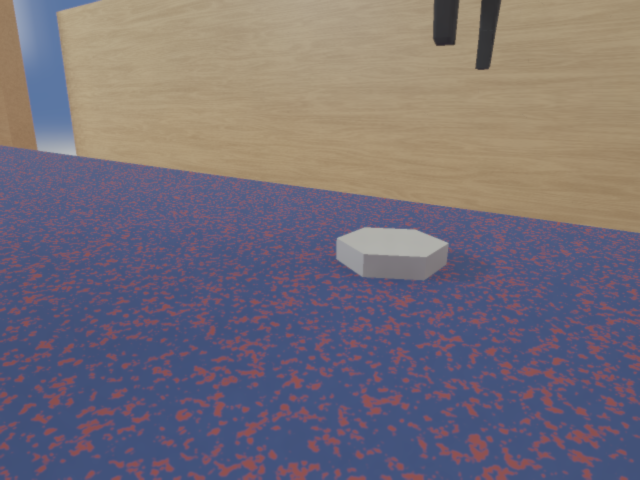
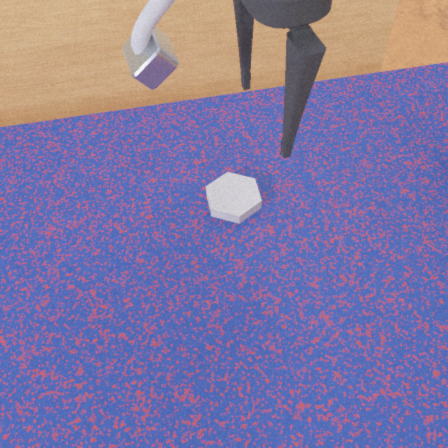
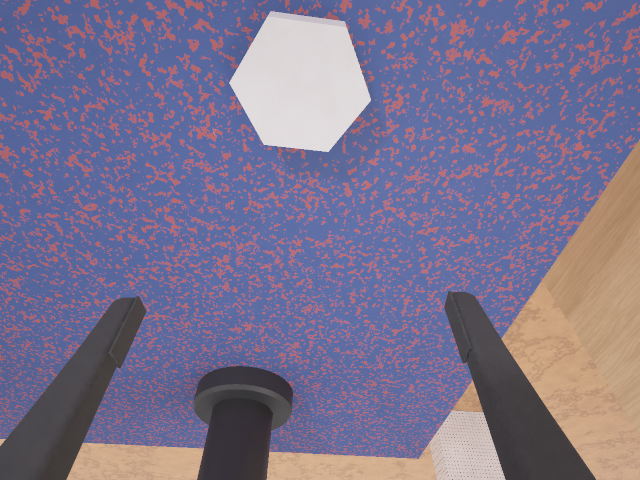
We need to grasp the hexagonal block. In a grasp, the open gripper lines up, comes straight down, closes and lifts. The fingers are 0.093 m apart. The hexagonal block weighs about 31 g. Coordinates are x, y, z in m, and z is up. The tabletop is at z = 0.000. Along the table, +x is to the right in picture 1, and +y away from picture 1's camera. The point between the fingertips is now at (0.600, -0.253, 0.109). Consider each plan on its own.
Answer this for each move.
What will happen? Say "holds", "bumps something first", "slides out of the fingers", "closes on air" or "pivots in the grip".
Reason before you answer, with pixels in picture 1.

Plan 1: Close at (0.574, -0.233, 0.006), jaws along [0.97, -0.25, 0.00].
Open fingertips: (317, 242) and (475, 256)
Their height above the table: 0.006 m
Way in: clear.
The fingers overlap it by 0.007 m from their tips.
Width at the pads: 0.059 m
Once gripped, the pads press on it about 10° from head-on.
Weight: about 31 g
Center of mass: (391, 251), 0.006 m horizontally from the middle of where it's gripped
The pads can hold that.
Answer: holds

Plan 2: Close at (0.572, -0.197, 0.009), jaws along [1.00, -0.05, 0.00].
Open fingertips: (312, 226) and (451, 229)
Their height above the table: 0.009 m
Way in: clear.
Between the pads: nothing. They close 0.009 m to the side of it.
Answer: closes on air

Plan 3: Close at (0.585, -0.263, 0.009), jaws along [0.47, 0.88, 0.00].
Open fingertips: (395, 292) and (443, 240)
Their height above the table: 0.009 m
Way in: clear.
The fingers overlap it by 0.004 m from their tips.
They meet a corner or a slope.
That's too steep for friction to hold.
Answer: slides out of the fingers
